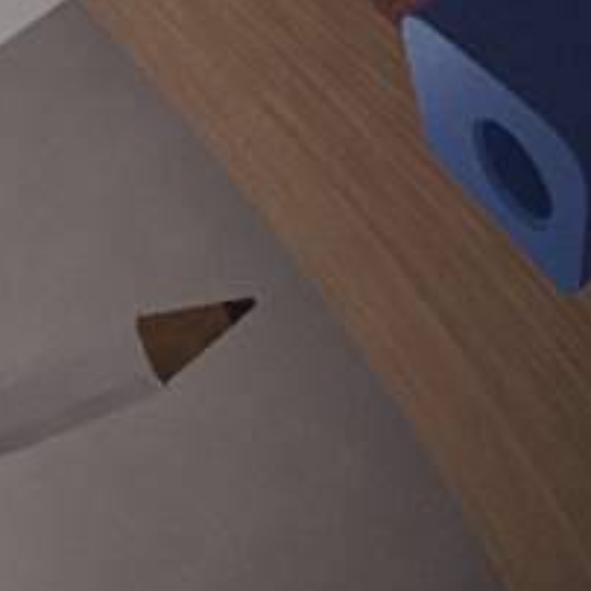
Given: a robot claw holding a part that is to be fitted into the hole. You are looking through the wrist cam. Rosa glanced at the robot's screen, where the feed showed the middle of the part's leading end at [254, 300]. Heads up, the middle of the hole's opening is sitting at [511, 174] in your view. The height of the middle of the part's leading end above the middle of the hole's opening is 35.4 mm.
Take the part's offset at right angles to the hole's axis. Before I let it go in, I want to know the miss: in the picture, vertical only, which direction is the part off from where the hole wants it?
Up

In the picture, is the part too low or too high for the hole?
It's too high in the picture.
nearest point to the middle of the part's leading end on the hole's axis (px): [285, 346]
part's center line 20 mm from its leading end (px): [115, 366]

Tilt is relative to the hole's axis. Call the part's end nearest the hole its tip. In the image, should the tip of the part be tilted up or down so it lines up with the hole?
up

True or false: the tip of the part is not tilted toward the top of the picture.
True
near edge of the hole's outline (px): [529, 161]
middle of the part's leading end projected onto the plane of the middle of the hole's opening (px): [468, 140]
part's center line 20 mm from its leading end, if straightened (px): [119, 386]

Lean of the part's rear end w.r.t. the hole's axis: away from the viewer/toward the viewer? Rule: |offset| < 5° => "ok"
away

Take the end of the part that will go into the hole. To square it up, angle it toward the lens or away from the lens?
Away from the lens
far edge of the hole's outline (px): [495, 186]

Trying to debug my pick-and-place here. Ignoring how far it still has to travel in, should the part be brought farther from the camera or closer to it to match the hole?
Closer

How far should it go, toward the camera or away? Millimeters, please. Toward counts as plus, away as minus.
+6.0 mm
